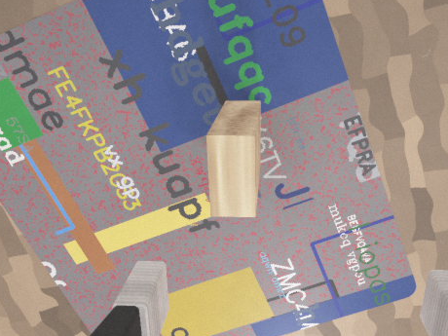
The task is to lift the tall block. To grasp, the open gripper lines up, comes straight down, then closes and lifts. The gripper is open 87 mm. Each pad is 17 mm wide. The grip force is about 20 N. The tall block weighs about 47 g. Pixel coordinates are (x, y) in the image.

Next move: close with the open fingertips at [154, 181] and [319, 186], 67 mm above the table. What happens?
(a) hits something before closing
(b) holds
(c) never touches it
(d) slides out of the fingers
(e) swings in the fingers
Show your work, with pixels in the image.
Way in: clear.
The fingers overlap it by 12 mm from their tips.
Width at the pads: 23 mm
Once gripped, the pads press on it head-on.
Weight: about 47 g
Center of mass: [238, 151], 9 mm horizontally from the middle of where it's gripped
The pads can hold that.
Answer: b
